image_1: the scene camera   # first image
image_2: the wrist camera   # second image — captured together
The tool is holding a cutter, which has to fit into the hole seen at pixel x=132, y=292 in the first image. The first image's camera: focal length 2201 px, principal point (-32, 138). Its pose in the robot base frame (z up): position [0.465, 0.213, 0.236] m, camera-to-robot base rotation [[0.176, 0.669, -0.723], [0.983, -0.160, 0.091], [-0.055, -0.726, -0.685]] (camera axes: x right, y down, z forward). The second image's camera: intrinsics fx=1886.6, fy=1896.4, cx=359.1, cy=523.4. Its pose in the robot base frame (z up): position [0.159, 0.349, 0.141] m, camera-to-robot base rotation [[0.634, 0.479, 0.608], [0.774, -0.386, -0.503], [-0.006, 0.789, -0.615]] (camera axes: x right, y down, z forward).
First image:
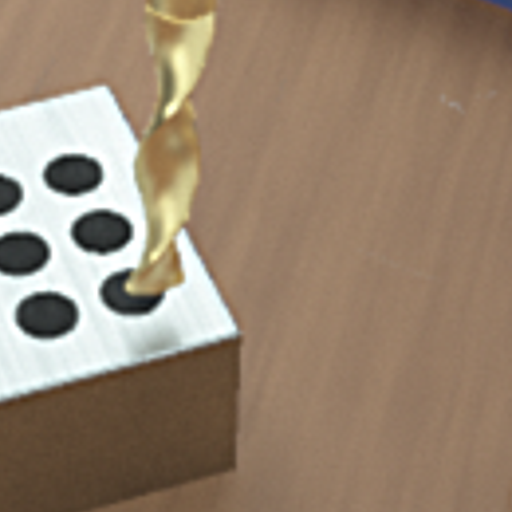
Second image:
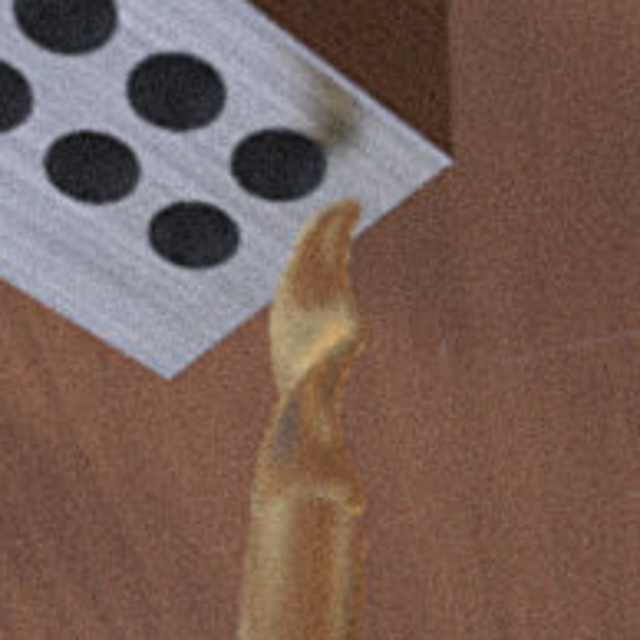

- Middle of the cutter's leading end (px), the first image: (155, 283)
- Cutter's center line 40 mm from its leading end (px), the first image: (177, 42)
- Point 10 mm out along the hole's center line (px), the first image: (131, 245)
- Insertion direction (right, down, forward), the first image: [0.06, 0.73, 0.69]
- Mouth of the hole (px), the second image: (278, 165)
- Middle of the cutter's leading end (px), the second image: (327, 230)
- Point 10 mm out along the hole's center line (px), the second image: (275, 236)
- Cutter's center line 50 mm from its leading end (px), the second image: (304, 573)
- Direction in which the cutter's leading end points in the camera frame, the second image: [0.02, -0.65, 0.76]
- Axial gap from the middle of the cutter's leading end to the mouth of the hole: 6.5 mm
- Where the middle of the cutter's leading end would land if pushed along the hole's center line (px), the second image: (328, 184)
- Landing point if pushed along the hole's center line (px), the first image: (155, 314)

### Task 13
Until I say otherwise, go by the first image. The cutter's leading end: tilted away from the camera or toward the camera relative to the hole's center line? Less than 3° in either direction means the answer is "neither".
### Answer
Toward

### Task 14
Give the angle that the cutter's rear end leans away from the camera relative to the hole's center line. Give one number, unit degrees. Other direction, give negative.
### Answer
10.6

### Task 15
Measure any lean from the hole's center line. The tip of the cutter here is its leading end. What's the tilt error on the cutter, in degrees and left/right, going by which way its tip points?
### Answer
4.1° left

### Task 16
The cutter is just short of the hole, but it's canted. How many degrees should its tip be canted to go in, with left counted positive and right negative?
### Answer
-4.1°

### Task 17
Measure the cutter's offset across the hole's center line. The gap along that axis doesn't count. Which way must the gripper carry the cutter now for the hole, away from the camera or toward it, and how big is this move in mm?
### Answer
Away from the camera, 4.3 mm.

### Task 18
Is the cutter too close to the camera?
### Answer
Yes.

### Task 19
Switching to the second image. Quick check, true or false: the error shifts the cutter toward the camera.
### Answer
False
